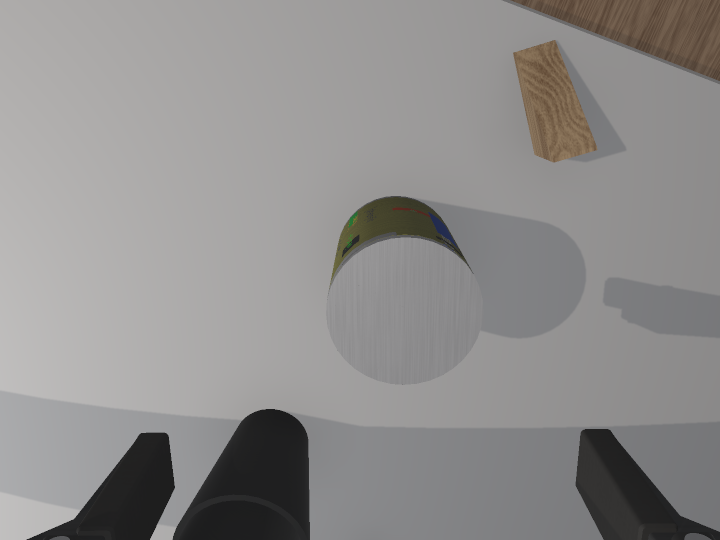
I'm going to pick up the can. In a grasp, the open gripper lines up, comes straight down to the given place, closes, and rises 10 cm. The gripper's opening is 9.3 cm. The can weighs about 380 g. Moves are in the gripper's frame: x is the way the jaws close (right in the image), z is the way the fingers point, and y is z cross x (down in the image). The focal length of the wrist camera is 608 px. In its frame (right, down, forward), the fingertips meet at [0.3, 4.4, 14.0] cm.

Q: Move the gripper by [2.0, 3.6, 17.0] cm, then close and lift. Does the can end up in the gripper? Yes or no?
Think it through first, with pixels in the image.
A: Open fingertips: [320, 327] and [501, 325]
Their height above the table: 8.7 cm
Way in: clear.
The fingers overlap it by 2.3 cm from their tips.
Width at the pads: 7.0 cm
Once gripped, the pads press on it about 15° from head-on.
Weight: about 380 g
Center of mass: [399, 278], 1.6 cm horizontally from the middle of where it's gripped
The pads can hold that.
Answer: Yes
